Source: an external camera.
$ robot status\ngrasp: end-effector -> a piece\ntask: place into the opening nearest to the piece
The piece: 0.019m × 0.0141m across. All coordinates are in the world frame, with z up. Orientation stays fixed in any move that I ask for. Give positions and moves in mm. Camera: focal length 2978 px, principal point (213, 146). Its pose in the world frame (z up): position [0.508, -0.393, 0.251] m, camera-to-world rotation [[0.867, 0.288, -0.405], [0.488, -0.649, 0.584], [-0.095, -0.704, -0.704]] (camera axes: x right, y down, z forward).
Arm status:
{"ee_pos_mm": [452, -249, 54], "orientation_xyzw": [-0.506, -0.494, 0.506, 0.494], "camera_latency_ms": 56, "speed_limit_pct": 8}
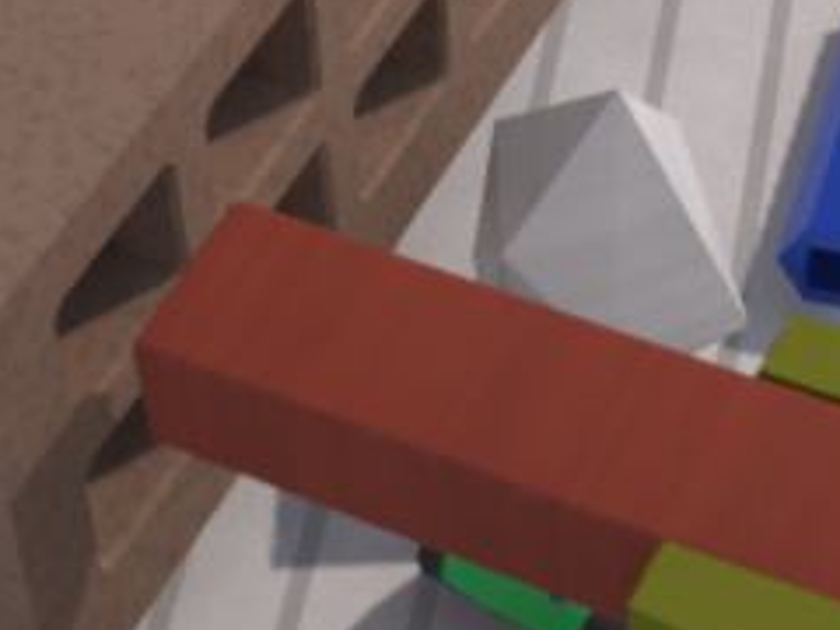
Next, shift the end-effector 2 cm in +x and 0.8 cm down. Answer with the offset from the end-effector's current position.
[20, 0, -8]
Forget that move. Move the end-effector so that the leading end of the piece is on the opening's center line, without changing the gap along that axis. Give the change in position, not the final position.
[0, 0, 0]
